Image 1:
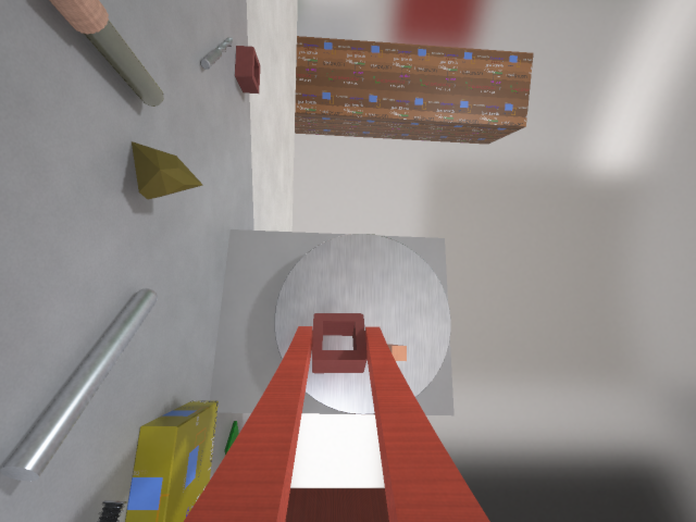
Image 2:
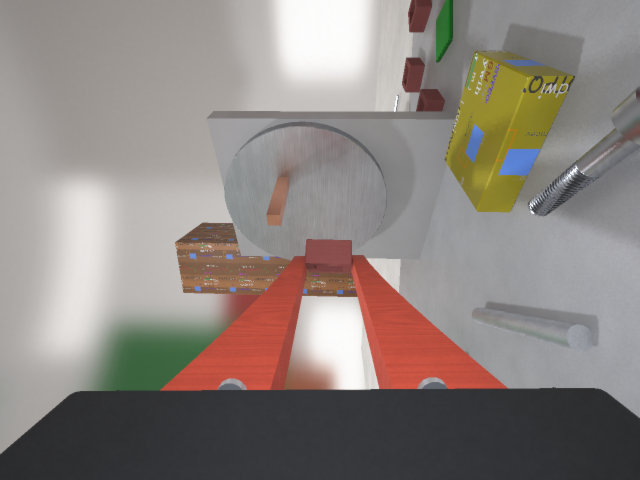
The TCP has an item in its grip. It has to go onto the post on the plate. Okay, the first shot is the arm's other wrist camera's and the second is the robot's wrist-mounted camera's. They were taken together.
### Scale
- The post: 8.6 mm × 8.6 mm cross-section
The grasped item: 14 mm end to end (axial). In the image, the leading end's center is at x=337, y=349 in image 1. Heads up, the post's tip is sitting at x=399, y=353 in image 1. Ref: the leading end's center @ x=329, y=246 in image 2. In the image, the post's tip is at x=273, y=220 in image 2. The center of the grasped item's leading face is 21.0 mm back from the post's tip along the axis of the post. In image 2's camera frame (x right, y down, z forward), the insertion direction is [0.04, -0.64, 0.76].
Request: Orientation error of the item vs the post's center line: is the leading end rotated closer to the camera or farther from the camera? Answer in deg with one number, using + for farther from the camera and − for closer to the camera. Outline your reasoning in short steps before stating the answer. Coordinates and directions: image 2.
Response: Leading end at x=329, y=246
10 mm back along its center line: x=329, y=262
If it were straight, that would be at x=329, y=257
The difference has a component of 6.4 px farther from the camera
At about 1.24 px/mm, that's 6.4 / 1.24 = 5.2 mm
Its tail end leans asin(5.2 / 10) = 31° that way, so its leading end points closer to the camera
=> -31

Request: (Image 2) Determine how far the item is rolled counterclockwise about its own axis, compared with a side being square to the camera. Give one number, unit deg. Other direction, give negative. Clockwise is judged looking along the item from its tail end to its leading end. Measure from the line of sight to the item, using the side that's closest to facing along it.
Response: 3

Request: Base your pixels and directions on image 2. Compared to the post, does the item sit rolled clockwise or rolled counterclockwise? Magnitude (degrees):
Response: 2° counterclockwise
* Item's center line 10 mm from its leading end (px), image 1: x=338, y=339
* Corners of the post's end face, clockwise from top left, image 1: x=391, y=345, x=406, y=345, x=406, y=361, x=392, y=361
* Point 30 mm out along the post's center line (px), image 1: x=412, y=356
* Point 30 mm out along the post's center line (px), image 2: x=265, y=252
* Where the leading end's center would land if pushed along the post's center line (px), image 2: x=330, y=223
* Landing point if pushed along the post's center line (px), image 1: x=336, y=348
